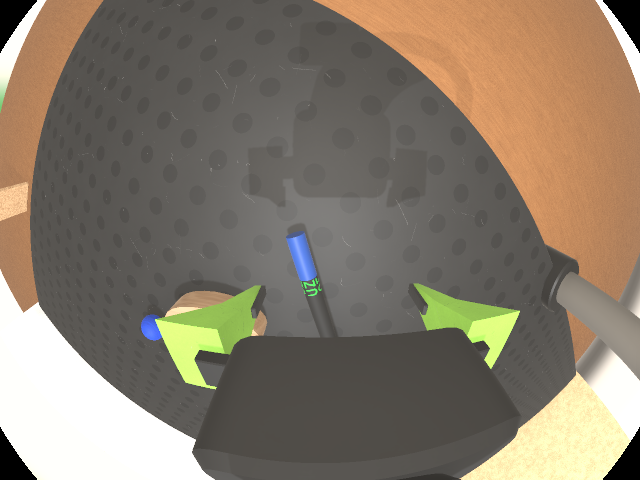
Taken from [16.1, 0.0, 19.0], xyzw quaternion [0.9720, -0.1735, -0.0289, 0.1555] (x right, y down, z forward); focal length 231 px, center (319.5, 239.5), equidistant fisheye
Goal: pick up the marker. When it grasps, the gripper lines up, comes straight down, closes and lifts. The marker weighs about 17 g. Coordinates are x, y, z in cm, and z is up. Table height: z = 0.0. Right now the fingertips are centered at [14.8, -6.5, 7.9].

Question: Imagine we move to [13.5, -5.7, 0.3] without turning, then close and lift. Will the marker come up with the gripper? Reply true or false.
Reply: true

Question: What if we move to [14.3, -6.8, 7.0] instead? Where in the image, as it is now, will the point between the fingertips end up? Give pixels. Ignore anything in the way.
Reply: [332, 288]

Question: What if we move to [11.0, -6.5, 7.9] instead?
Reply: [277, 308]

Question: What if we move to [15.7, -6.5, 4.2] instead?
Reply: [347, 258]

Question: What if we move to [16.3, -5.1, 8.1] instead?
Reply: [359, 261]
